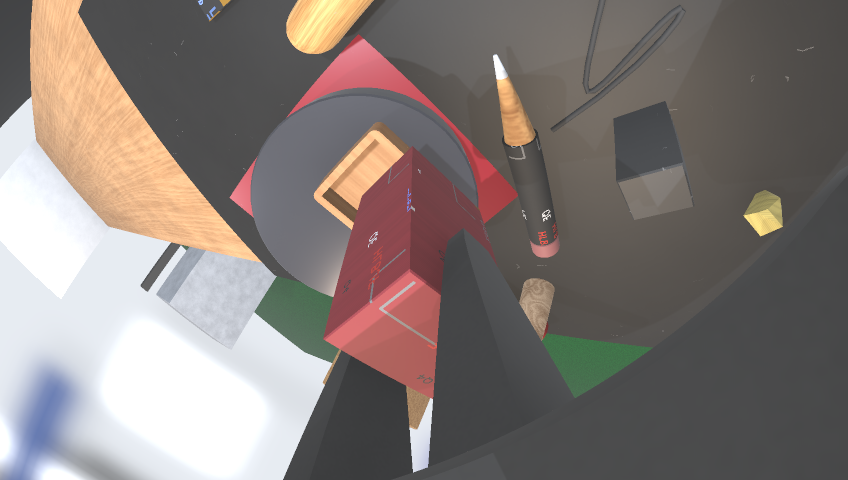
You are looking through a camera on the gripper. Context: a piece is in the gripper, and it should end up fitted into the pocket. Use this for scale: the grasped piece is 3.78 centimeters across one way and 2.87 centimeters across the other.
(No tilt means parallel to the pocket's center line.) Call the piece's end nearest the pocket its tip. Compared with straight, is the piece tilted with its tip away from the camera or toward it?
It's tilted with its tip toward the camera.

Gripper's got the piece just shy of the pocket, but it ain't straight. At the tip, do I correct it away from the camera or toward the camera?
Away

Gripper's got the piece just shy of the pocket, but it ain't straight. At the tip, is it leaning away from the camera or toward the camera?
Toward

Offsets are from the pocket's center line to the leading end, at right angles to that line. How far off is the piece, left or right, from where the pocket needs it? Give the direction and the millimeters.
14.4 mm right

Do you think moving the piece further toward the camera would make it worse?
Yes

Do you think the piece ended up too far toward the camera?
Yes
